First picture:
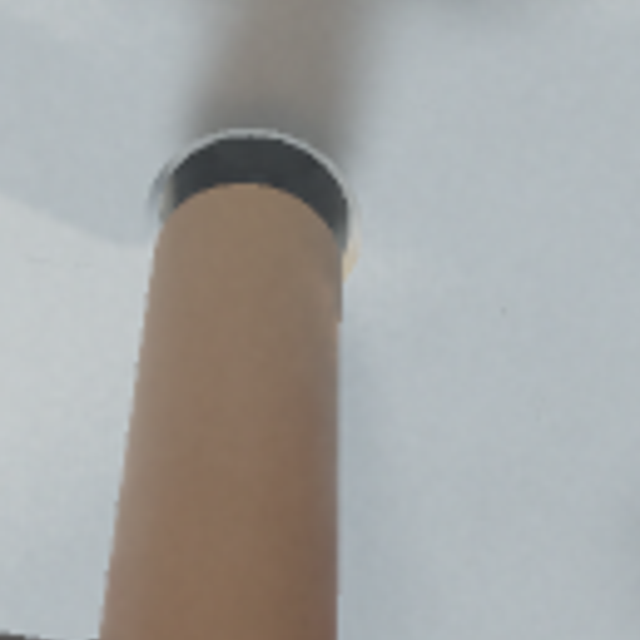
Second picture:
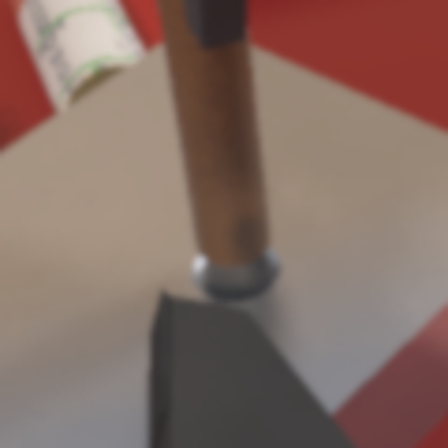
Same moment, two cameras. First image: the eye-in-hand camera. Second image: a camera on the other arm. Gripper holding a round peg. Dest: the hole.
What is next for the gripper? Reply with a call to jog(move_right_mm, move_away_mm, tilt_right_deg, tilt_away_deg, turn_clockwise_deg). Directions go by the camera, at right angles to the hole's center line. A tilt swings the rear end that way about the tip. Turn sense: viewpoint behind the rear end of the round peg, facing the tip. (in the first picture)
jog(0.1, 0.3, -2, 1, 0)
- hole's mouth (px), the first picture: [255, 225]
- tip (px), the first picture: [247, 266]
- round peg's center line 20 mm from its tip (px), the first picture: [233, 455]
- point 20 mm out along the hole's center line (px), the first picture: [228, 404]
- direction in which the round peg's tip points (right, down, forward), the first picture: [-0.18, -0.54, 0.82]
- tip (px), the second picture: [233, 239]
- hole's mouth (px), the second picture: [236, 270]
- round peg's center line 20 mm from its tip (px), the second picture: [217, 125]
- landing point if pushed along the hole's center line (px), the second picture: [238, 269]
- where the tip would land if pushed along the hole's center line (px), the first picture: [254, 221]
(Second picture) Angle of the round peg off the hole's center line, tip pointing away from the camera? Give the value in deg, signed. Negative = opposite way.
+2
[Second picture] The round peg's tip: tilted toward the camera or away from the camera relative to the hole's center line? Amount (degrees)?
2° away
